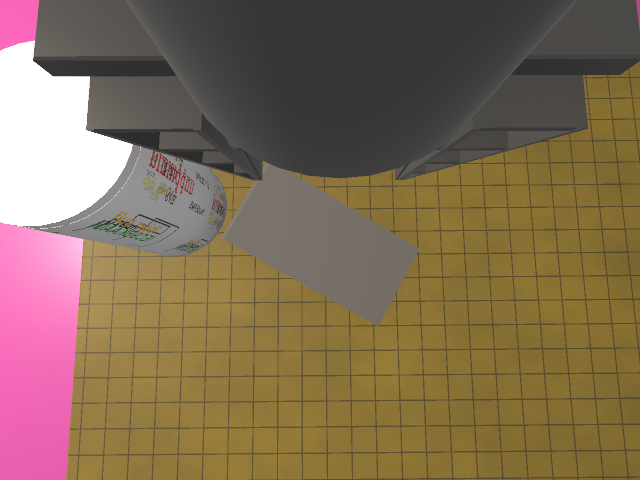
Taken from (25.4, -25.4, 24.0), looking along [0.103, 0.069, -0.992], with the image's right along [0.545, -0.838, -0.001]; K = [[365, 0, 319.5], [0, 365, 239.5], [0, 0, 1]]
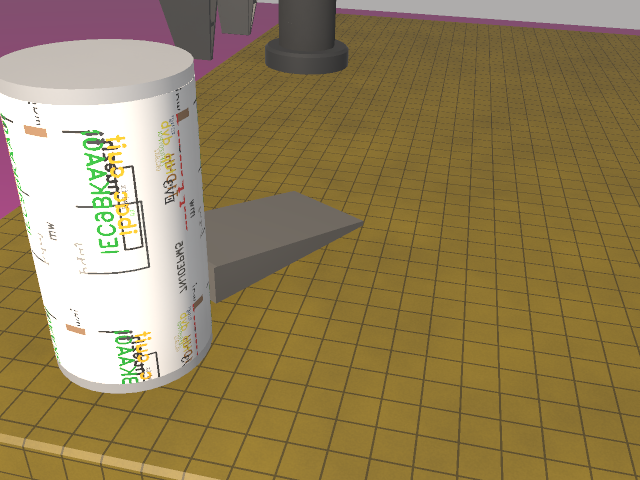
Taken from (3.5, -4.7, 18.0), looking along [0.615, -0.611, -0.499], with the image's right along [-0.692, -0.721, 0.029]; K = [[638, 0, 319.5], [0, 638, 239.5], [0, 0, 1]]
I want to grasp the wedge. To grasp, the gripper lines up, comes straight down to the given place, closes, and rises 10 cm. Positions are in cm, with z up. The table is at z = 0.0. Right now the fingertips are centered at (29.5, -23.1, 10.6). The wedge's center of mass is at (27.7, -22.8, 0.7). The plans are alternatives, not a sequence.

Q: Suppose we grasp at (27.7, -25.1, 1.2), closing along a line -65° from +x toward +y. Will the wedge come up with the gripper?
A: No.

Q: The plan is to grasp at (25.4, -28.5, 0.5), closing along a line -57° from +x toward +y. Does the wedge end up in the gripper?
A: No.
